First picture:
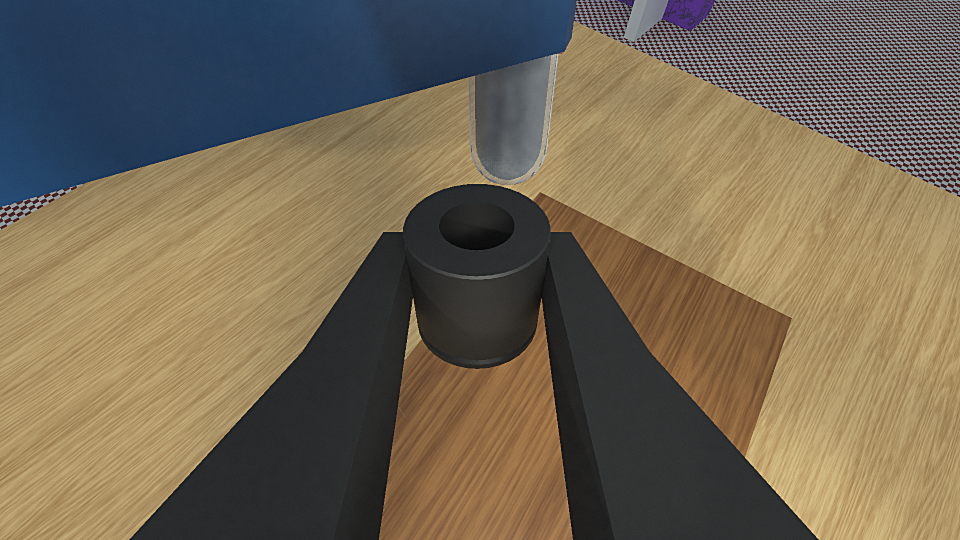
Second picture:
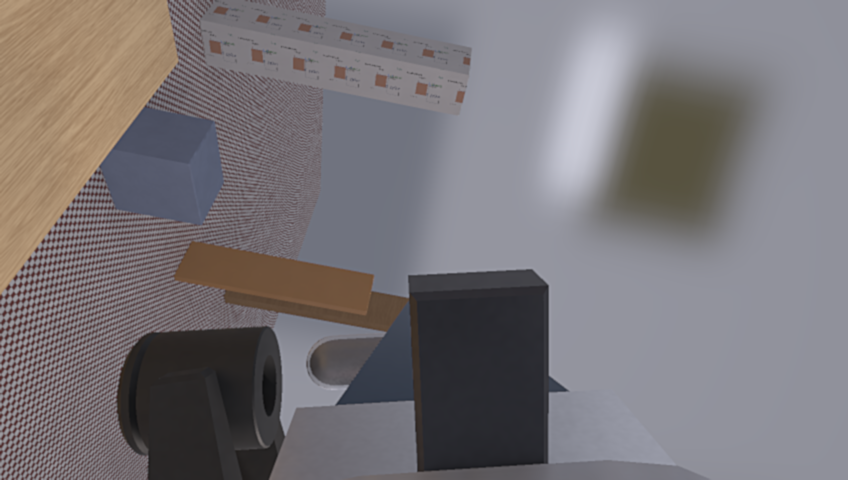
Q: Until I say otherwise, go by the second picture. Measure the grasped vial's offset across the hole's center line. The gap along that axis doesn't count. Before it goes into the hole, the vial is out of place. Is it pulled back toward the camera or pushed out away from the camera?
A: Pushed out
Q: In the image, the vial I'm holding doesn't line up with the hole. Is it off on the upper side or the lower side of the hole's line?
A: upper
